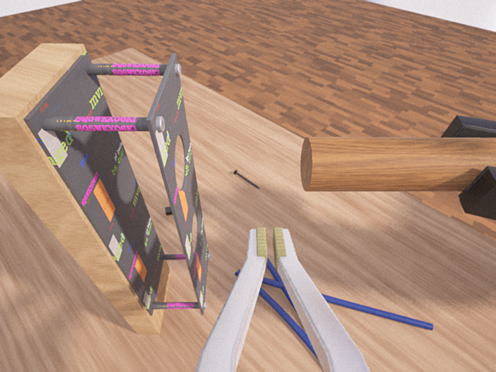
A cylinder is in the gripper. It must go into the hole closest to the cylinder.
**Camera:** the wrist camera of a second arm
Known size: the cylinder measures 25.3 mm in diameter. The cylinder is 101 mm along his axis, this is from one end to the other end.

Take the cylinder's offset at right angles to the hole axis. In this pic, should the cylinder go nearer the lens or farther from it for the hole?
Farther
